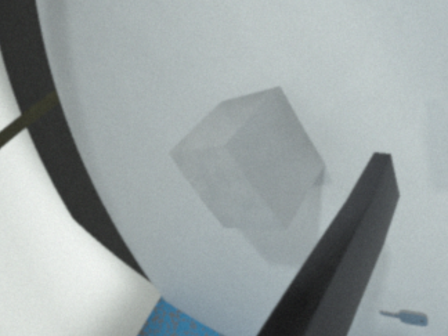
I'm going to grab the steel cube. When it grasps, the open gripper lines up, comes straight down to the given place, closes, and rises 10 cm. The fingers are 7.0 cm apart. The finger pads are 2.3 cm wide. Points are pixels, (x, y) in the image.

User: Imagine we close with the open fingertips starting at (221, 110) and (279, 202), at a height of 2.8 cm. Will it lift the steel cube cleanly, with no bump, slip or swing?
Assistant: Yes.
